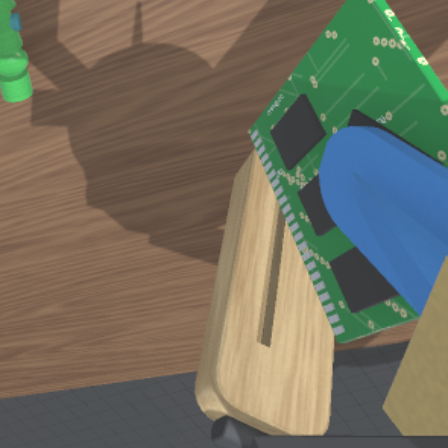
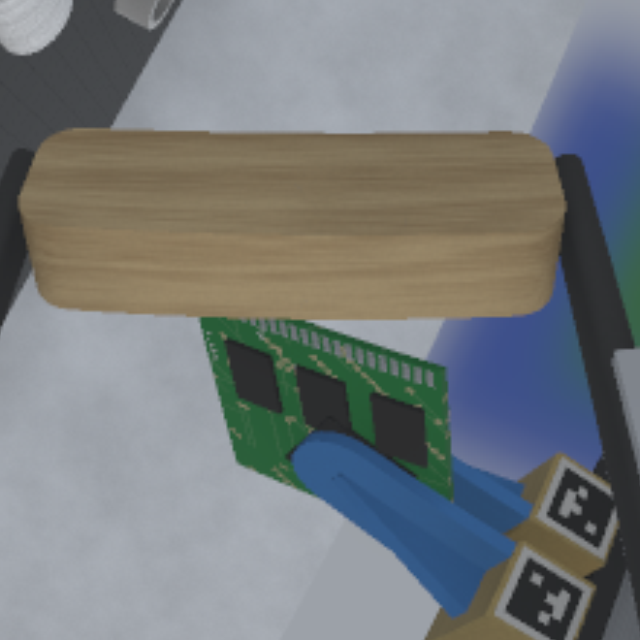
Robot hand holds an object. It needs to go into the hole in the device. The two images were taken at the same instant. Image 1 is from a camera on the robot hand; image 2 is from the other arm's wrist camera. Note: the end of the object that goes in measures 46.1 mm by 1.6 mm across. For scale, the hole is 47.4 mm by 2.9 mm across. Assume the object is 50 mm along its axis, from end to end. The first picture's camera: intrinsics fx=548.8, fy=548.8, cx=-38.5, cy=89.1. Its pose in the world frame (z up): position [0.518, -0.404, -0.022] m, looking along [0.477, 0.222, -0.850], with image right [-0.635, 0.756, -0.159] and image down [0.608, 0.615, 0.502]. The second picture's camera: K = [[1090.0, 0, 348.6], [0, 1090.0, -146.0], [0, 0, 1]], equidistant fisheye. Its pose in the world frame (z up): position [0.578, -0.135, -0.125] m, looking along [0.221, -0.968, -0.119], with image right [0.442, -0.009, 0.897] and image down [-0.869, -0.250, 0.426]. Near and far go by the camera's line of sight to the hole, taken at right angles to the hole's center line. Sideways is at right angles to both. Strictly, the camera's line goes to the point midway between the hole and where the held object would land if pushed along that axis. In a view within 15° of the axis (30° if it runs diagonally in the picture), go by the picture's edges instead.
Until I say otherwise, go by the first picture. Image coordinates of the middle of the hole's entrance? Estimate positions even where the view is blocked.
(275, 249)
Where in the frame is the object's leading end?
(291, 225)
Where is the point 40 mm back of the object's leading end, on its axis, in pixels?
(405, 134)
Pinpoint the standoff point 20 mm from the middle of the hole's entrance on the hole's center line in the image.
(313, 212)
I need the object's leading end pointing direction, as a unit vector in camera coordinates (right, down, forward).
[0.07, 0.55, 0.83]
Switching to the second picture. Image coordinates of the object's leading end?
(310, 326)
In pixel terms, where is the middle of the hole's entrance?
(276, 253)
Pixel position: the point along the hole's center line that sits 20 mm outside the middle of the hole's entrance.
(282, 346)
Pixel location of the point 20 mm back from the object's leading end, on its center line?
(324, 406)
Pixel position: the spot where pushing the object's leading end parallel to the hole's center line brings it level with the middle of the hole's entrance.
(308, 238)
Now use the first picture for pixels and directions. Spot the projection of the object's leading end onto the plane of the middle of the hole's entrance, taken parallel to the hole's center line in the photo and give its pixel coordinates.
(257, 259)
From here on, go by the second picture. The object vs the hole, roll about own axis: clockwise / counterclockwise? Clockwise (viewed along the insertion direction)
counterclockwise
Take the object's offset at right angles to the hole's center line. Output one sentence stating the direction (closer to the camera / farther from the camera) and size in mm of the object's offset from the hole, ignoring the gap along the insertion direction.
The object is 3.2 mm farther from the camera.
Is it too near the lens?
No
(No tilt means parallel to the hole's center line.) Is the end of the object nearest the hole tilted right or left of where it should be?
left
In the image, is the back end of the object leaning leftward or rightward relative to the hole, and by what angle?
Rightward, 5°
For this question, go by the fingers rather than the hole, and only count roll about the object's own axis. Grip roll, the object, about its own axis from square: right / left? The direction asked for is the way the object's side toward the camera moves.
left
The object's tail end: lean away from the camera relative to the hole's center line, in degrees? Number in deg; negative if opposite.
-1
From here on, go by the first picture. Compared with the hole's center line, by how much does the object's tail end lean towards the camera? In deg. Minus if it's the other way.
4
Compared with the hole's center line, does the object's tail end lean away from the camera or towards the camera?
towards
